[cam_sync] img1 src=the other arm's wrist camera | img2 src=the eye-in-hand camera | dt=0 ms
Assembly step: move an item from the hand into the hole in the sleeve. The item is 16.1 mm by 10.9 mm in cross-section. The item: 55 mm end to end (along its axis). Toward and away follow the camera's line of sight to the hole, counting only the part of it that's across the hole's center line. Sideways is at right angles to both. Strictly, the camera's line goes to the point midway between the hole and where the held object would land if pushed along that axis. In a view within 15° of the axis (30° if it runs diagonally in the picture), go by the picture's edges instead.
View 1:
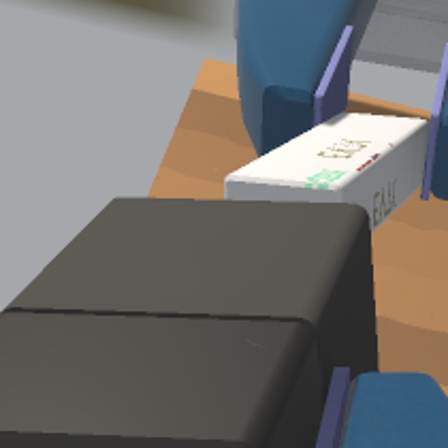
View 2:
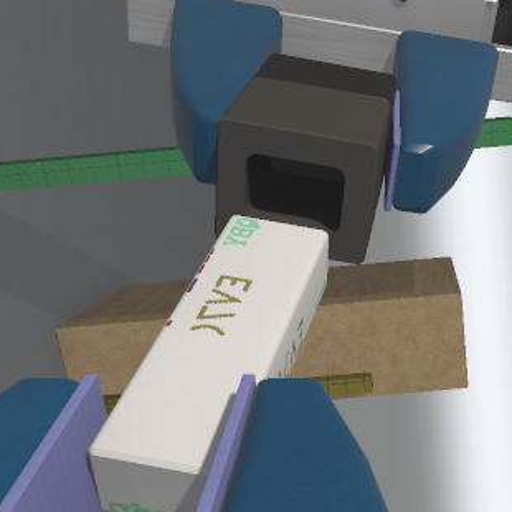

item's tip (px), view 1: [282, 222]
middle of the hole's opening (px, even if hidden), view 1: [249, 299]
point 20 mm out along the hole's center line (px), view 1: [288, 232]
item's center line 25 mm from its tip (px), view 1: [335, 182]
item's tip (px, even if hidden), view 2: [280, 250]
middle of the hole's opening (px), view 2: [293, 195]
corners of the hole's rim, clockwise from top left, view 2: [246, 151], [346, 169], [339, 235], [243, 219]
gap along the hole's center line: 23 mm
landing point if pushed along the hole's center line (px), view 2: [303, 196]
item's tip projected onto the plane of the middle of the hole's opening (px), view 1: [235, 299]

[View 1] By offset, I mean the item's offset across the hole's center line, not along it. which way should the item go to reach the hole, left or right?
right

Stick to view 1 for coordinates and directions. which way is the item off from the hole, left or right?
left

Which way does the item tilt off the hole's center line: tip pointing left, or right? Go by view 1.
left

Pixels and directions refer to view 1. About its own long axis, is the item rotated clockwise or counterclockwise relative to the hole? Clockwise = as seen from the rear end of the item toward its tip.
counterclockwise

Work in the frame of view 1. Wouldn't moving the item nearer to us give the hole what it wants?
Yes

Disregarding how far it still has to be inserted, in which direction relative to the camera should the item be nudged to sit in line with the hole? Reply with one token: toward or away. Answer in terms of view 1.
toward

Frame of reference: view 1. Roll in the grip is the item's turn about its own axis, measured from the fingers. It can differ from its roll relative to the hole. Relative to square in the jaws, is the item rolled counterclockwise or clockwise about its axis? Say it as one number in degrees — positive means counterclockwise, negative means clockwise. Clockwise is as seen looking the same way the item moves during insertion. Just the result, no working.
-5.9

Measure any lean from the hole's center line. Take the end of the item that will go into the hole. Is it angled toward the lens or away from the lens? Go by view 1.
Toward the lens

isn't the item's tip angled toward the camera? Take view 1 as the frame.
yes
